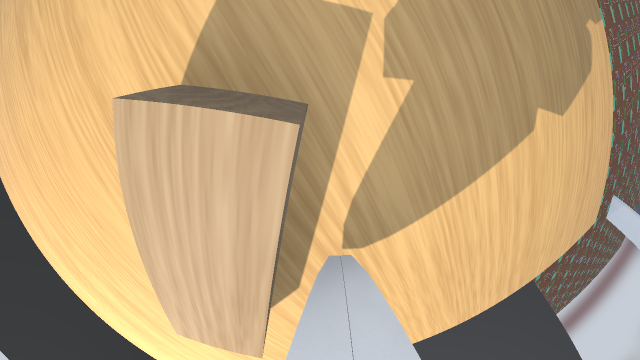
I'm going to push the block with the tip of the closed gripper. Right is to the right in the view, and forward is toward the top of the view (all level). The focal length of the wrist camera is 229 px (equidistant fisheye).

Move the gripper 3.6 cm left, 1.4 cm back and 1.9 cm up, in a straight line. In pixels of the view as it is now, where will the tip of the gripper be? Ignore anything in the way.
(267, 308)

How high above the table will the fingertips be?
3.0 cm

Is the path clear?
No.

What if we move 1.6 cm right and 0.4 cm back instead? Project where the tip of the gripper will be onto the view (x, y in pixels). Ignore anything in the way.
(368, 269)

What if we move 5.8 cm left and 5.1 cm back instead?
(248, 311)

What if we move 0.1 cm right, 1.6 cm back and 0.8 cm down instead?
(338, 274)
